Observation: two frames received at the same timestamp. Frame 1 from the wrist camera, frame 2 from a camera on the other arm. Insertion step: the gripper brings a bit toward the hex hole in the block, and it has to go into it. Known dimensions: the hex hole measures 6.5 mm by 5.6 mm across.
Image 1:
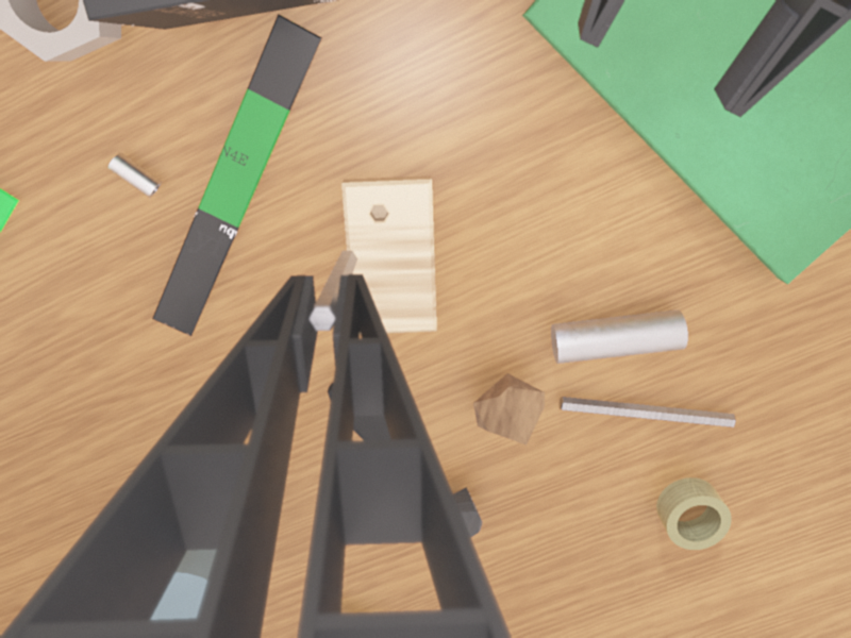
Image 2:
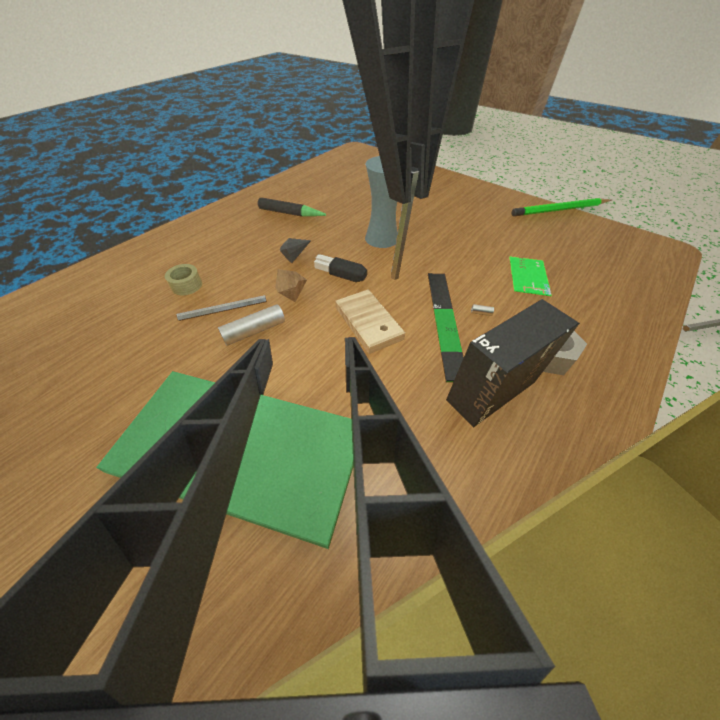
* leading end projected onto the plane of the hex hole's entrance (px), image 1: [358, 227]
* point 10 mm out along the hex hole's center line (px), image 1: [377, 220]
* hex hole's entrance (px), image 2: [384, 327]
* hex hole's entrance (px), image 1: [378, 213]
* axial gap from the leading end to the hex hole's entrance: 39 mm
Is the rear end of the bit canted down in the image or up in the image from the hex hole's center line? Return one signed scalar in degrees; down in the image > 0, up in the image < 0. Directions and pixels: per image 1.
-6
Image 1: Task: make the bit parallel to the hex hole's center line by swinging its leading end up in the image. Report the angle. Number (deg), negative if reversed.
6
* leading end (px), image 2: [394, 277]
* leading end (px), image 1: [348, 258]
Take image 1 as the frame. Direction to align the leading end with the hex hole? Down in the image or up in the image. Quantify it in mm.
5 mm up
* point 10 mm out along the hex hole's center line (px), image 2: [385, 317]
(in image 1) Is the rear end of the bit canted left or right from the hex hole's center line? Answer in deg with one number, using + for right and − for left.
1
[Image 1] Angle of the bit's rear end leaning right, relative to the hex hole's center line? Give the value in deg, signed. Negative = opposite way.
1
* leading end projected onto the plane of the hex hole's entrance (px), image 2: [389, 320]
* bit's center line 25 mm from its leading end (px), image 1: [340, 275]
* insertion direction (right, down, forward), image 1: [-0.01, -0.35, 0.94]
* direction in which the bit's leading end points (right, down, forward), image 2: [-0.03, 0.54, 0.84]
